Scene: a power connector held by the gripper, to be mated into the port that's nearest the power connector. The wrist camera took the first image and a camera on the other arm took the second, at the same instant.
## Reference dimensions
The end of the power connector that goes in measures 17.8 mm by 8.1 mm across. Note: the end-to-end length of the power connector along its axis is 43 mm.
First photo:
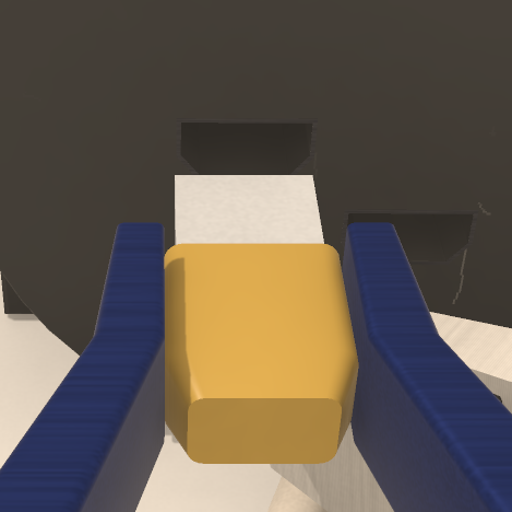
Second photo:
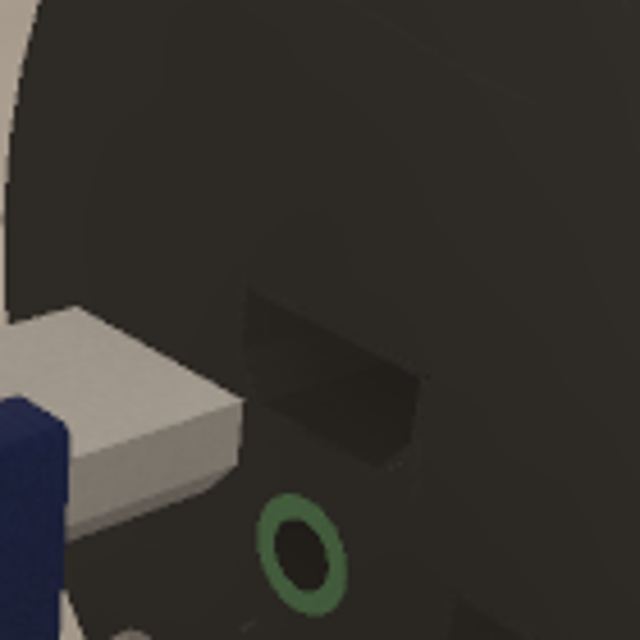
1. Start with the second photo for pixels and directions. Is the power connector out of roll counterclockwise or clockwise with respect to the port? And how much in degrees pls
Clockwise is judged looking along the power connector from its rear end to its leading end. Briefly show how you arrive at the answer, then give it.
Across its leading end, its midline runs from (151, 453) to (159, 351)
Matched to the port, that would run from (151, 453) to (159, 351)
So it's rolled about 0°
=> 0 deg
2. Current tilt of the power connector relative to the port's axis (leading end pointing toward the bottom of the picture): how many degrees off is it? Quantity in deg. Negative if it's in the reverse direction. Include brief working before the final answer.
Leading end at (155, 403)
10 mm back along its center line: (43, 439)
If it were straight, that would be at (42, 438)
The difference has a component of 1.2 px toward the bottom of the picture
At about 14.82 px/mm, that's 1.2 / 14.82 = 0.1 mm
Its rear end leans asin(0.1 / 10) = 1° that way, so its leading end points toward the top of the picture
=> -1
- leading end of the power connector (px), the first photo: (242, 200)
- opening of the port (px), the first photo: (245, 149)
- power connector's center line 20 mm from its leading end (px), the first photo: (250, 294)
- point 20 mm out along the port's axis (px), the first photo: (252, 230)
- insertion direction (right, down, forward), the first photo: [0.01, -0.64, 0.77]
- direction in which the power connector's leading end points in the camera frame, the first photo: [0.00, -0.64, 0.77]
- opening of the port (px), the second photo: (324, 384)
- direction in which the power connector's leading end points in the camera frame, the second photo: [0.75, -0.29, 0.60]
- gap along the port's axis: 16.0 mm
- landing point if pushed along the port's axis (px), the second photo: (315, 352)
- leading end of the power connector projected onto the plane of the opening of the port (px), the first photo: (237, 136)
